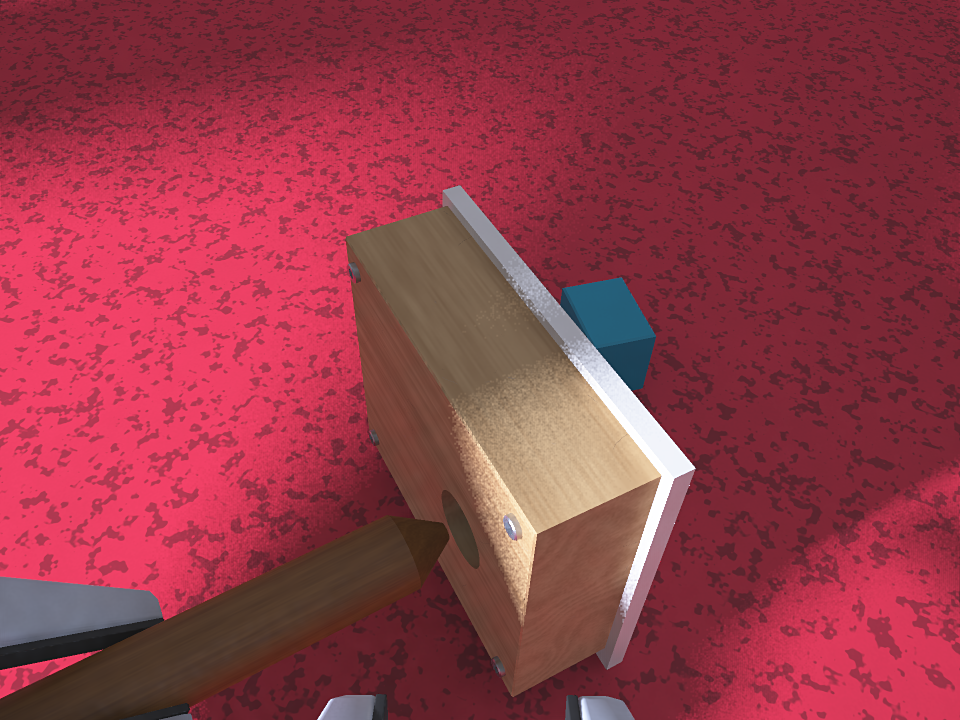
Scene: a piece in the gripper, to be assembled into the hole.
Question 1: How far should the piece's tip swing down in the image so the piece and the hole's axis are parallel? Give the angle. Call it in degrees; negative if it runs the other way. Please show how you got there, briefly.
Tip at (445, 530)
50 mm back along its center line: (203, 650)
If it were straight, that would be at (200, 640)
The difference has a component of 10.5 px down in the image
At about 5.57 px/mm, that's 10.5 / 5.57 = 1.9 mm
Its tail end leans asin(1.9 / 50) = 2° that way, so its tip points up in the image
=> +2
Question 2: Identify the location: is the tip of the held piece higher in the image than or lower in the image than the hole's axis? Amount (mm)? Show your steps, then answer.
Tip at (445, 530), hole at (460, 529)
Gap along the axis ≈ 3.5 mm
Pushed straight in, it lands at (460, 523)
Its miss has a component of 4.4 px up in the image
Scale that way ≈ 4.94 px/mm
Offset = 4.4 / 4.94 = 0.9 mm
=> 0.9 mm higher
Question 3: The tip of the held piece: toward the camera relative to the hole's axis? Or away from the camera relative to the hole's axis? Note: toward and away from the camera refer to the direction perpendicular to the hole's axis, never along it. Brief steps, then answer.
Tip at (445, 530), hole at (460, 529)
Gap along the axis ≈ 3.5 mm
Pushed straight in, it lands at (460, 523)
Its miss has a component of 2.9 px toward the camera
Scale that way ≈ 1.15 px/mm
Offset = 2.9 / 1.15 = 2.5 mm
=> toward
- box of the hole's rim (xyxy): [441, 489, 479, 568]
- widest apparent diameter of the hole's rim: 85 px
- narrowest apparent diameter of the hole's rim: 20 px
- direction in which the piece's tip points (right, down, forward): [0.87, -0.37, 0.33]
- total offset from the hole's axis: 2.7 mm
